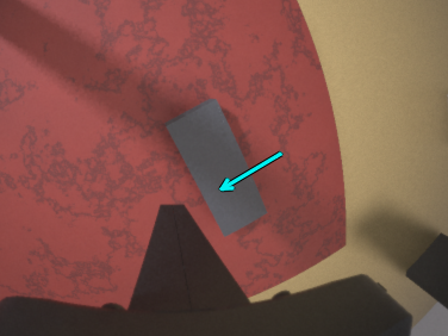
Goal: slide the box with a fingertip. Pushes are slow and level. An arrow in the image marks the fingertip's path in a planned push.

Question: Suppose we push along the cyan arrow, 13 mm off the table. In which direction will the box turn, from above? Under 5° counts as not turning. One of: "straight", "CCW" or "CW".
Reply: CW

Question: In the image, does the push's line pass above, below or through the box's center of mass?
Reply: Below it

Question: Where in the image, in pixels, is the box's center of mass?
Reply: (218, 170)

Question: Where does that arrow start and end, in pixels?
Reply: From (280, 153) to (221, 188)
